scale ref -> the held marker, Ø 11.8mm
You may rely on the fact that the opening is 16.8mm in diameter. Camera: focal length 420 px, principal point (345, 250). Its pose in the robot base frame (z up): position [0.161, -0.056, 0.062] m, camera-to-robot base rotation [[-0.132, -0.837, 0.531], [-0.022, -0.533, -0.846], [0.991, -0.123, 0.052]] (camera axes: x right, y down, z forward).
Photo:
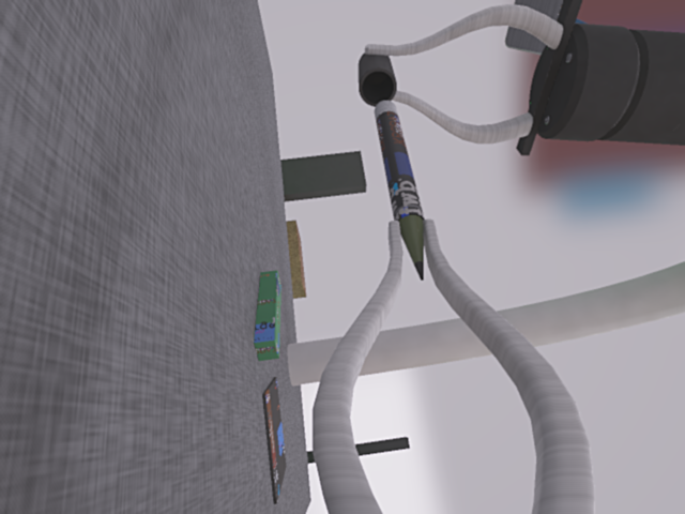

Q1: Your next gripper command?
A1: Tilt the held marker's tail end 12° toward the camera, pivoting on its leading end. Move the held marker 1.9 mm left and 9.4 mm toward the camera. Then push it straight in.
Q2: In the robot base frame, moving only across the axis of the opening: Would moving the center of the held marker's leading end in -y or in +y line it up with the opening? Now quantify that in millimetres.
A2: +y, 8.3 mm
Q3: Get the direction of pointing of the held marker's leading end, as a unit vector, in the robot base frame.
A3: [0.98, -0.16, 0.08]
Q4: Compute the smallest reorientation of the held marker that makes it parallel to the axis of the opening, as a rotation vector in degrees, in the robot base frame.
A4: [0, -3, -11]
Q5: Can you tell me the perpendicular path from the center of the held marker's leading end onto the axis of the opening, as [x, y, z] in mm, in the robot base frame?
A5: [3.6, 8.3, -3.2]
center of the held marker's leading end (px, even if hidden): (385, 110)
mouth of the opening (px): (377, 87)
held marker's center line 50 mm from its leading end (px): (398, 169)
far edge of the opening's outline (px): (380, 103)
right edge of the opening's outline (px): (393, 84)
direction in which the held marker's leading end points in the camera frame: [-0.05, -0.74, 0.67]
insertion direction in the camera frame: [0.02, -0.61, 0.80]
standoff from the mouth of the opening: 8.3 mm
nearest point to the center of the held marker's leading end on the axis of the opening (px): (378, 92)
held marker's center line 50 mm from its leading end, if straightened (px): (392, 149)
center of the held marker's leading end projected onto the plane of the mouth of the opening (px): (384, 104)
